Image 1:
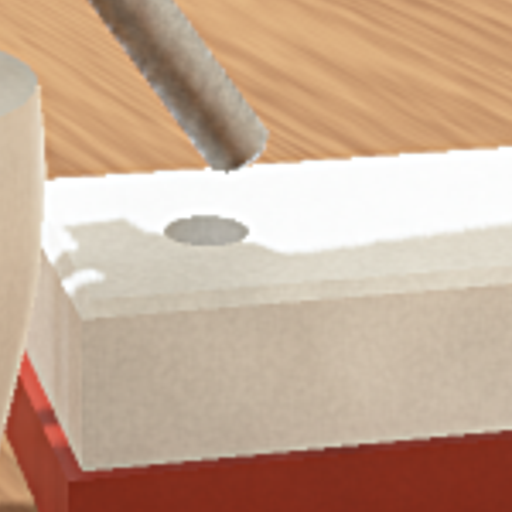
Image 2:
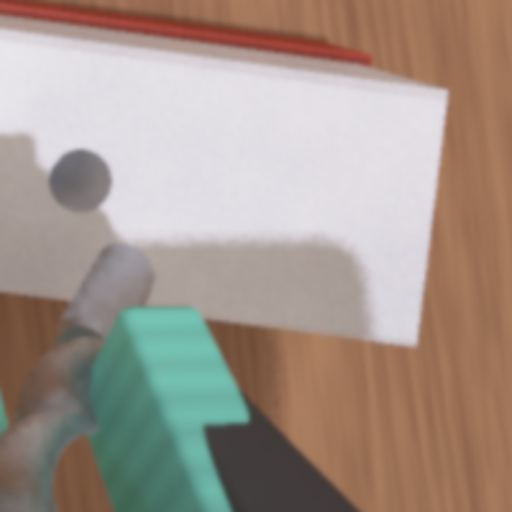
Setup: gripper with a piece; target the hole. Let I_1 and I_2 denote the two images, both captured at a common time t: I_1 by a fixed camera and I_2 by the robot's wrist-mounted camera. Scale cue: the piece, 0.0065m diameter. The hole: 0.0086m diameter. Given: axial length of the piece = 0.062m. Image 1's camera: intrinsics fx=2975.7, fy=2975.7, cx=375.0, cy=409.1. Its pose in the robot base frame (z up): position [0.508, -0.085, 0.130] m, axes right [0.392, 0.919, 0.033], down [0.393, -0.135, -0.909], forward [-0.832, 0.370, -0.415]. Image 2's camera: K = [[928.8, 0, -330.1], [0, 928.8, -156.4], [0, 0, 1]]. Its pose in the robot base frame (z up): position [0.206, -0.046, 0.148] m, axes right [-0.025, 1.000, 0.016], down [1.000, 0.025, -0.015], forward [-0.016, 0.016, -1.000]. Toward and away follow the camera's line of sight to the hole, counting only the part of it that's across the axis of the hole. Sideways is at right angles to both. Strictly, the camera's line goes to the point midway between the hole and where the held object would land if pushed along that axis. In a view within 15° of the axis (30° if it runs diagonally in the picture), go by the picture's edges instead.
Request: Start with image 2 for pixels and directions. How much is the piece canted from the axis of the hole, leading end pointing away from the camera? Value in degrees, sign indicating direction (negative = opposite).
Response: +30

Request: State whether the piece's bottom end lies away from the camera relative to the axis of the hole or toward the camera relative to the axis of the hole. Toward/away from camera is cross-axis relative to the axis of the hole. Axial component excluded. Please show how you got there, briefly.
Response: Image 2: leading end at (125, 269), hole at (80, 180)
Image 1: leading end at (243, 154), hole at (206, 230)
Let g be the gap along the axis, d the offset away from image 2's camera, and s the offset downward in image 2
s ≈ 5.1 mm
In image 2 it looks 9.5 mm out along the axis: 0.5 g + 0.87 d - 0.03 s = 9.5
In image 1 it looks 7.3 mm out along the axis: 0.93 g - 0.11 d - 0.34 s = 7.3
Solving: g = 10.3 mm, d = 5.2 mm
Final answer: away

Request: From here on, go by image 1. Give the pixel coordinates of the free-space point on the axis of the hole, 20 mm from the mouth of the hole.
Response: (208, 37)

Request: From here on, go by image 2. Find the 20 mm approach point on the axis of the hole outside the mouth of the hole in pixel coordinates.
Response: (161, 242)

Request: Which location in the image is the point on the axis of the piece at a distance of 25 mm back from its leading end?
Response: (90, 343)

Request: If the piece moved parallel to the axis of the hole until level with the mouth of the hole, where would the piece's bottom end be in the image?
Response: (86, 235)

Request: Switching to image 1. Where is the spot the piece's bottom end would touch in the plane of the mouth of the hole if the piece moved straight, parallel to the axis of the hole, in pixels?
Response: (241, 254)

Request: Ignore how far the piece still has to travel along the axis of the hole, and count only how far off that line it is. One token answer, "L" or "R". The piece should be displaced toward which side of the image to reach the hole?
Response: L

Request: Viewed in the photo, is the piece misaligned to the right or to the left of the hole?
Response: Right

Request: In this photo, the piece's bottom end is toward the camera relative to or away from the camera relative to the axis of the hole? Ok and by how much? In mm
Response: 6.4 mm toward

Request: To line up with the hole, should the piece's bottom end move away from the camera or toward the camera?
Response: away
